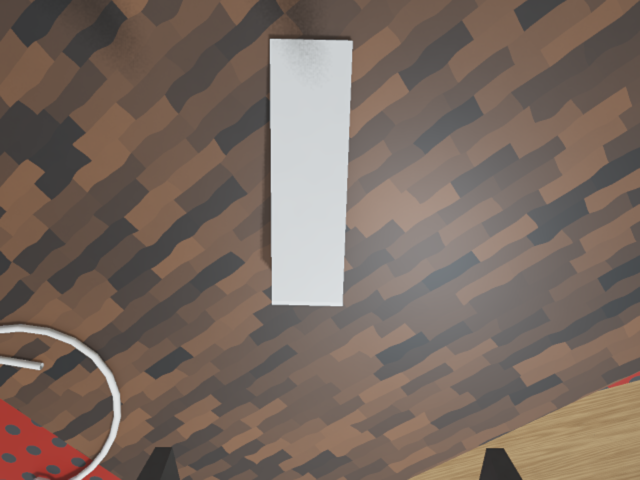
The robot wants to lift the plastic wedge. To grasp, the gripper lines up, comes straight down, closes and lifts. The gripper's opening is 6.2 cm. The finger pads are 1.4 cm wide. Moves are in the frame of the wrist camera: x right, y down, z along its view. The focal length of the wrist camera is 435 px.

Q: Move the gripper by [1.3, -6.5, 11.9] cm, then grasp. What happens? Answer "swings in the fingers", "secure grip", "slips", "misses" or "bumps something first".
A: bumps something first

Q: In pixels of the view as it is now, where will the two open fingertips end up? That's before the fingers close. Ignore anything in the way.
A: [285, 202] and [415, 201]
